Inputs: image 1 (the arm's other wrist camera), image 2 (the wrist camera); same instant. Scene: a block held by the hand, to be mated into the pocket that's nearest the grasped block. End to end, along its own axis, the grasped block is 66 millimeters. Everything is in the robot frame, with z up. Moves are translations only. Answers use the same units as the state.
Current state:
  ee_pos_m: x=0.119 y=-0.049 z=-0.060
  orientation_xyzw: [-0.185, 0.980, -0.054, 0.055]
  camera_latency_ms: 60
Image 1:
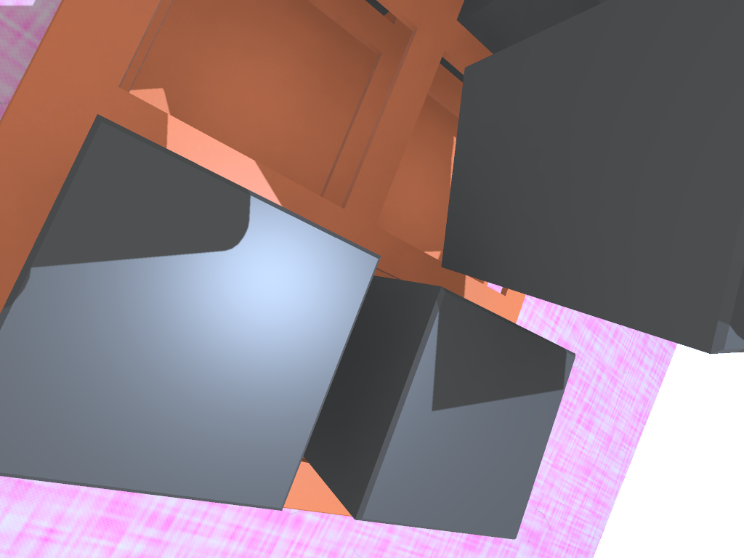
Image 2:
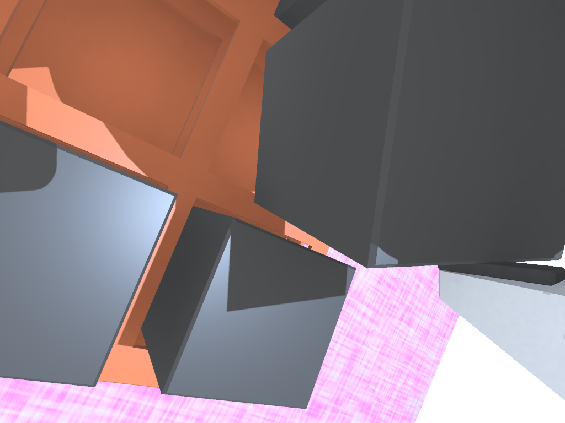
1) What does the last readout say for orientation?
[-0.185, 0.980, -0.054, 0.055]

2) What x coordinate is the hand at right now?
0.119 m
